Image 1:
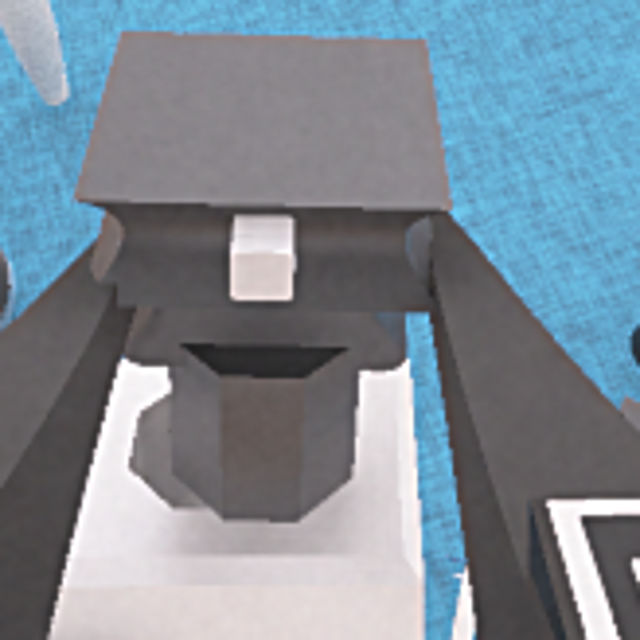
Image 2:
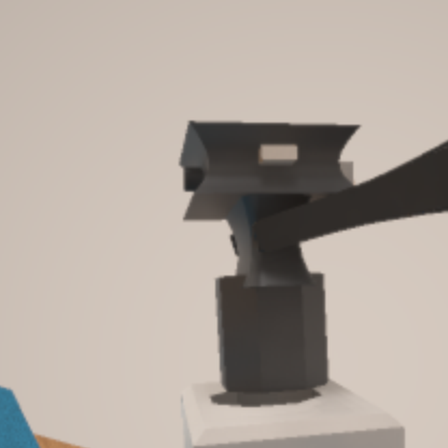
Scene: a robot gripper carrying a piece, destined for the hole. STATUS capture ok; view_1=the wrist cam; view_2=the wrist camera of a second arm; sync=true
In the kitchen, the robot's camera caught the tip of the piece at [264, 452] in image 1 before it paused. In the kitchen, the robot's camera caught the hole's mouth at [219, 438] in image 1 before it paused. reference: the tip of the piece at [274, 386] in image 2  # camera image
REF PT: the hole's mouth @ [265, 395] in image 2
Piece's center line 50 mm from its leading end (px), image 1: [268, 156]
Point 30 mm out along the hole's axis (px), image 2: [258, 263]
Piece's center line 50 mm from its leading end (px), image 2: [263, 174]
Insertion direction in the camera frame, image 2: [0.04, 0.99, 0.13]
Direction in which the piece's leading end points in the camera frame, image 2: [0.05, 1.00, 0.08]
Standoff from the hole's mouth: 1 mm
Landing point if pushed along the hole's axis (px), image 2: [274, 389]
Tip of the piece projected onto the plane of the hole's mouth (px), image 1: [264, 457]
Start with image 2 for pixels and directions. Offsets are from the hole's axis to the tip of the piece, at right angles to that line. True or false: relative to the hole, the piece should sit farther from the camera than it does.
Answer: False
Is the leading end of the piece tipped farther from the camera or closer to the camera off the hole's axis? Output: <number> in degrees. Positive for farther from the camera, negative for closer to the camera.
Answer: -3
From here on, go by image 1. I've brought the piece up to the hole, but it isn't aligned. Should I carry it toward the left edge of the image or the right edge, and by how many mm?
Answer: The left edge, 6 mm
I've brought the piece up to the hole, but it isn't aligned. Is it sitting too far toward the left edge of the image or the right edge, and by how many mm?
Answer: The right edge, 6 mm
